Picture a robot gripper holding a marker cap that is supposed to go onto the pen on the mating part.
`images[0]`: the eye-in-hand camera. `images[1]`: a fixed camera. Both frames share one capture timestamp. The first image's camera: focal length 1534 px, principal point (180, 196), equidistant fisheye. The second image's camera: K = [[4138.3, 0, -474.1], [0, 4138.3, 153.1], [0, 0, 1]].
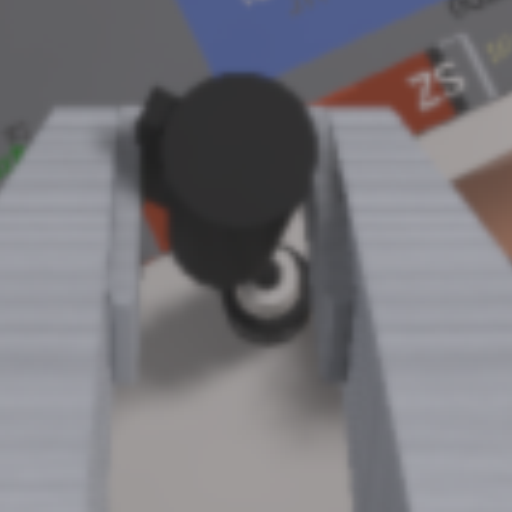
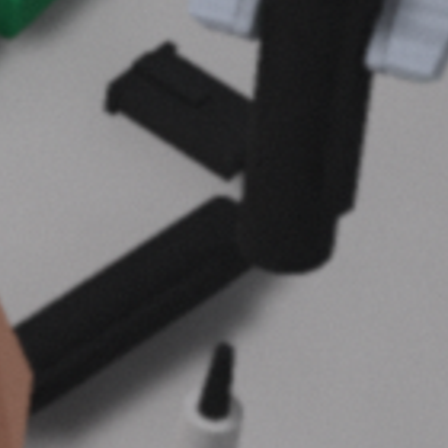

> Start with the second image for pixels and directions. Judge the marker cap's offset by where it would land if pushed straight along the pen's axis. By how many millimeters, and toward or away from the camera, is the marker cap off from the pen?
1.6 mm toward the camera.
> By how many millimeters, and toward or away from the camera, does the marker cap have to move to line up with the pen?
1.6 mm away from the camera.
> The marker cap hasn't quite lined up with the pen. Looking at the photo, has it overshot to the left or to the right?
It has overshot to the right.
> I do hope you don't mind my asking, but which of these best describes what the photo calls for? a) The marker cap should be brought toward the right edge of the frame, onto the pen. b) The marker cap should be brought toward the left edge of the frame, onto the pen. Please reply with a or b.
b
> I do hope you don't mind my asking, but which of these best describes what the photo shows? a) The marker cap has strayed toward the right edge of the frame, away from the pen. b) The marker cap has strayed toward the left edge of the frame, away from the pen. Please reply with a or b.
a
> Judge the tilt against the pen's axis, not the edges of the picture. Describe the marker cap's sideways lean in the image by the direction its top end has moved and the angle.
Left, 3°
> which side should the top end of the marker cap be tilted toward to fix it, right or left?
right
